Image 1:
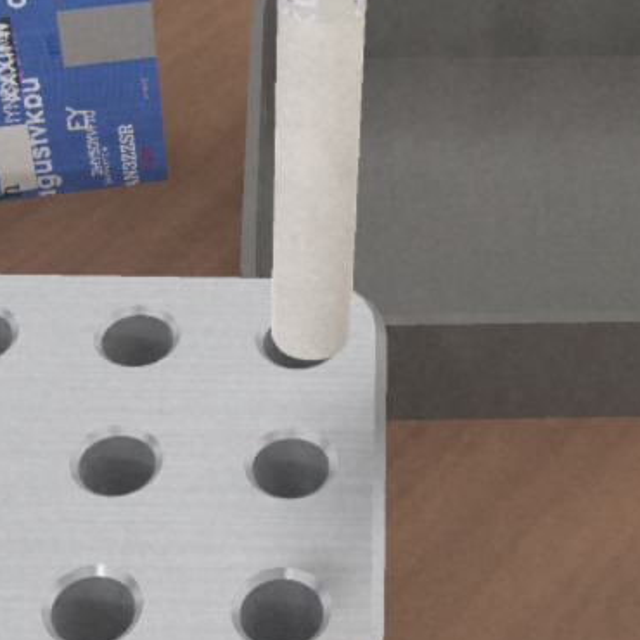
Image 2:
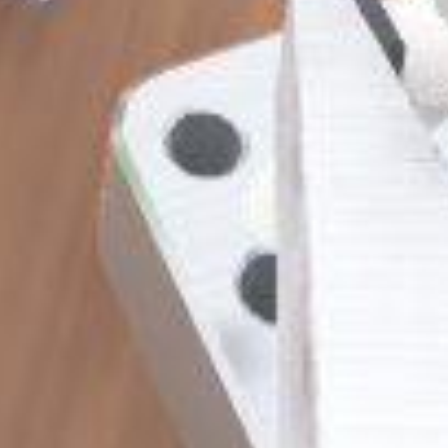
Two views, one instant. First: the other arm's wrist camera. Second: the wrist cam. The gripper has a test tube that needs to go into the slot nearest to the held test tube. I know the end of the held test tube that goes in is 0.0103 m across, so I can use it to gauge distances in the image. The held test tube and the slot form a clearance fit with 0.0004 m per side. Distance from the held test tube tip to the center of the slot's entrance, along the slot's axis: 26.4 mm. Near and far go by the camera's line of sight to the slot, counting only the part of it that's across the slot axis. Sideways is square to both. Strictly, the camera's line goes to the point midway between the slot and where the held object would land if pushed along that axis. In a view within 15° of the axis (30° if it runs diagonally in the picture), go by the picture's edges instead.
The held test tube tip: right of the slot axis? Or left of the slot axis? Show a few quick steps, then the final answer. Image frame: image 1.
Tip at [310, 339], slot at [290, 462]
Gap along the axis ≈ 26.4 mm
Pushed straight in, it lands at [313, 470]
Its miss has a component of 23.0 px right
Scale that way ≈ 7.05 px/mm
Offset = 23.0 / 7.05 = 3.3 mm
=> Right

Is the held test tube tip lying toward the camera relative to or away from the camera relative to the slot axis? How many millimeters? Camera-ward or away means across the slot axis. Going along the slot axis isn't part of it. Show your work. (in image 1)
Image 1: tip at [310, 339], slot at [290, 462]
Image 2: tip at [281, 209], slot at [279, 285]
Let g be the gap along the axis, d the offset away from image 1's camera, and s the offset to the right in image 1
s ≈ 3.3 mm
In image 1 it looks 15.8 mm out along the axis: 0.65 g + 0.76 d - 0.01 s = 15.8
In image 2 it looks 9.3 mm out along the axis: 0.4 g - 0.6 d - 0.7 s = 9.3
Solving: g = 26.4 mm, d = -1.7 mm
=> Toward, 1.7 mm

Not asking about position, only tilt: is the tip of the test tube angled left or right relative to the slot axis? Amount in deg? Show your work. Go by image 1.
Tip at [310, 339]
30 mm back along its center line: [317, 135]
If it were straight, that would be at [306, 164]
The difference has a component of 12.2 px right
At about 8.28 px/mm, that's 12.2 / 8.28 = 1.5 mm
Its top leans asin(1.5 / 30) = 3° that way, so its tip points left
=> Left, 3°

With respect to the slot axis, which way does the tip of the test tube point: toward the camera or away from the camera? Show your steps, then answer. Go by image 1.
Tip at [310, 339]
30 mm back along its center line: [317, 135]
If it were straight, that would be at [306, 164]
The difference has a component of 32.4 px away from the camera
At about 5.24 px/mm, that's 32.4 / 5.24 = 6.2 mm
Its top leans asin(6.2 / 30) = 12° that way, so its tip points toward the camera
=> Toward
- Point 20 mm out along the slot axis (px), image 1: [287, 366]
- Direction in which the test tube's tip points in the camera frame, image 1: [-0.05, 0.87, 0.49]
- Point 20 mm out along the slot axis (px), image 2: [301, 229]
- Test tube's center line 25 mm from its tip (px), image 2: [324, 165]
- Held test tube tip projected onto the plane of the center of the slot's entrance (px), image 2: [254, 284]

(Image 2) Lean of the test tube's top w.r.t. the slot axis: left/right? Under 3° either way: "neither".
Right
